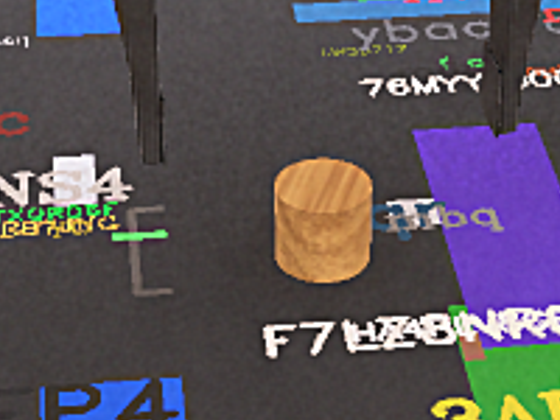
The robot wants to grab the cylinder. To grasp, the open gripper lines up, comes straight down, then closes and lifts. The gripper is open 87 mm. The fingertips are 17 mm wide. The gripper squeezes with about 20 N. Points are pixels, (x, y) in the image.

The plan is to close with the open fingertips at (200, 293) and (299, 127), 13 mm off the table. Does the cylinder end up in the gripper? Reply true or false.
false
